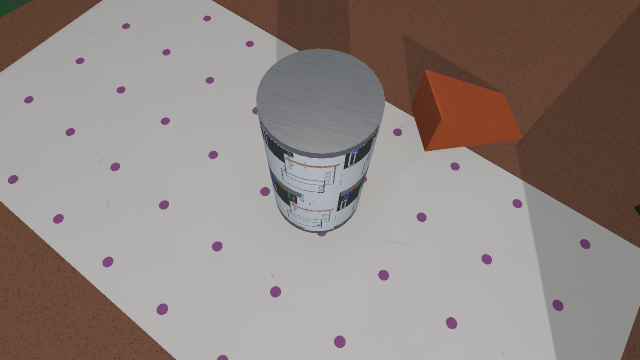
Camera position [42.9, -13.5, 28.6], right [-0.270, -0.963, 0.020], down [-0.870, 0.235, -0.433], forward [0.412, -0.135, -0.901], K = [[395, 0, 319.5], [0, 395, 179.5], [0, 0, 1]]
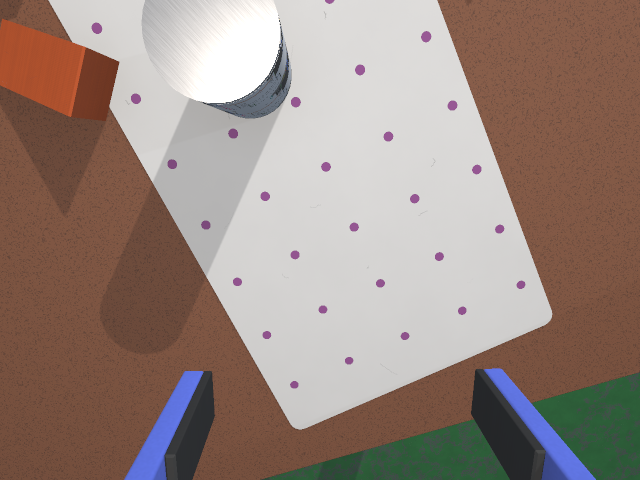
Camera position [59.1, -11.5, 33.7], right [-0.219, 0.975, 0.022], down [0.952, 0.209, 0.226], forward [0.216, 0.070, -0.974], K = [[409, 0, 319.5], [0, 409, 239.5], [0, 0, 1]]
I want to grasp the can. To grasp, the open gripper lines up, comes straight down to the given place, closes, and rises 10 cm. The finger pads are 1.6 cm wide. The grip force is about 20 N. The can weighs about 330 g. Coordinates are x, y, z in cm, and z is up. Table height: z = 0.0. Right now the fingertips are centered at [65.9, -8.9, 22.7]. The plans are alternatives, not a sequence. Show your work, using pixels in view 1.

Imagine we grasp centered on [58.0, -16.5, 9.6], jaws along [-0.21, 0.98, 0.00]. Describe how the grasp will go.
Open fingertips: [232, 110] and [349, 63]
Their height above the table: 9.6 cm
Way in: clear.
The fingers overlap it by 2.6 cm from their tips.
They meet a corner or a slope.
That's too steep for friction to hold.
Answer: It slips out as the fingers close.

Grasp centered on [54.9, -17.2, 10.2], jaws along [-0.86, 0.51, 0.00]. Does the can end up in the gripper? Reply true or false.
Open fingertips: [300, 180] and [336, 67]
Their height above the table: 10.2 cm
Way in: clear.
The fingers overlap it by 2.0 cm from their tips.
Width at the pads: 6.5 cm
Once gripped, the pads press on it head-on.
Weight: about 330 g
Center of mass: [318, 155], 0.0 cm horizontally from the middle of where it's gripped
The pads can hold that.
Answer: true

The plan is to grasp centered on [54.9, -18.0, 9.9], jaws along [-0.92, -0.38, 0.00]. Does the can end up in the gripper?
Open fingertips: [292, 75] and [378, 167]
Their height above the table: 9.9 cm
Way in: clear.
The fingers overlap it by 2.3 cm from their tips.
Width at the pads: 6.5 cm
Once gripped, the pads press on it head-on.
Weight: about 330 g
Center of mass: [318, 155], 0.8 cm horizontally from the middle of where it's gripped
The pads can hold that.
Answer: Yes

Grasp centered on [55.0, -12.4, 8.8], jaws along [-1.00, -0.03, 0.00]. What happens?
Open fingertips: [224, 97] and [254, 211]
Their height above the table: 8.8 cm
Way in: clear.
Between the pads: nothing. They close 0.7 cm to the side of it.
Answer: The fingers miss it, and close on air.

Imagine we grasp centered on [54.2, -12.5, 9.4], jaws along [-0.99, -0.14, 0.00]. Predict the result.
Open fingertips: [218, 103] and [263, 217]
Their height above the table: 9.4 cm
Way in: clear.
Between the pads: nothing. They close 0.8 cm to the side of it.
Answer: The fingers miss it, and close on air.
